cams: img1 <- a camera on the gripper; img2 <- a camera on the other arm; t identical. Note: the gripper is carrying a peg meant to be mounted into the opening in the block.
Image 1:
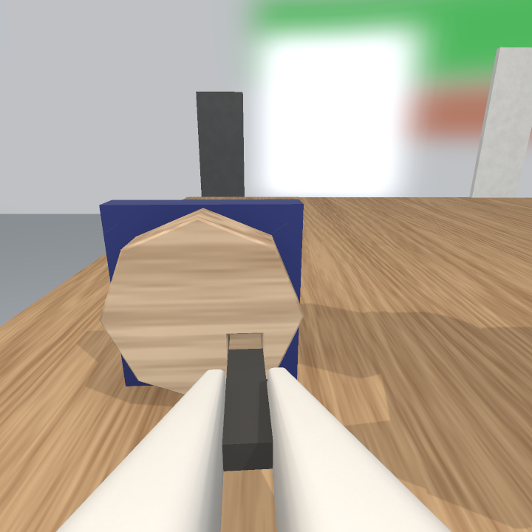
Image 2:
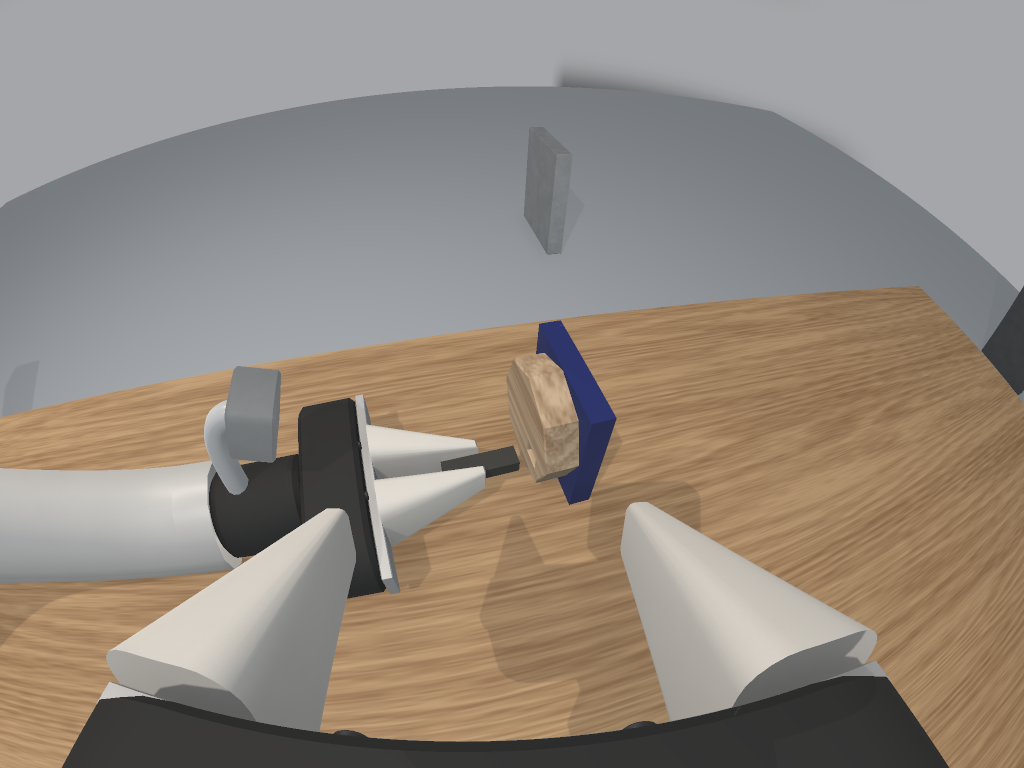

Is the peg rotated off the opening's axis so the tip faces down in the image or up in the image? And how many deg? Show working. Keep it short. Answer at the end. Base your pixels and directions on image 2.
Tip at [516, 457]
20 mm back along its center line: [484, 465]
If it were straight, that would be at [484, 465]
The difference has a component of 0.2 px down in the image
At about 1.66 px/mm, that's 0.2 / 1.66 = 0.1 mm
Its tail end leans asin(0.1 / 20) = 0° that way
Answer: 0°

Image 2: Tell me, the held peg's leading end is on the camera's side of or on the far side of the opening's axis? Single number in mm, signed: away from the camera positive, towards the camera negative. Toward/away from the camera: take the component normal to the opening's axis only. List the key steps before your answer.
Image 2: tip at [516, 457], opening at [531, 454]
Image 1: tip at [245, 359], opening at [245, 345]
Let g be the gap along the axis, d the offset away from image 2's camera, and s the offset downward in image 2
s ≈ 0.1 mm
In image 2 it looks 9.4 mm out along the axis: 0.97 g + 0.24 d = 9.4
In image 1 it looks 5.1 mm out along the axis: 0.51 g + 0.73 d + 0.46 s = 5.1
Solving: g = 9.6 mm, d = 0.2 mm
Answer: 0.2
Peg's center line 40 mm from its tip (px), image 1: [247, 441]
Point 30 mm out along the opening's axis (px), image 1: [246, 393]
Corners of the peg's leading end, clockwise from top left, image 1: [228, 349], [262, 348], [262, 368], [228, 369]
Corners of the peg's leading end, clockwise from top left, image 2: [513, 445], [519, 462], [519, 470], [512, 453]
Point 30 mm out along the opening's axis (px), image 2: [483, 465]
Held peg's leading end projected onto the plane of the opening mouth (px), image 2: [531, 454]
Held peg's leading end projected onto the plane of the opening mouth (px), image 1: [245, 345]

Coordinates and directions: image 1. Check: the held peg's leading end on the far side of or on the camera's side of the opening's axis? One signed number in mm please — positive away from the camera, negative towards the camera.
0.2

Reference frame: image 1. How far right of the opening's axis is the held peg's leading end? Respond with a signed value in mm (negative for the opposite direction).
0.0
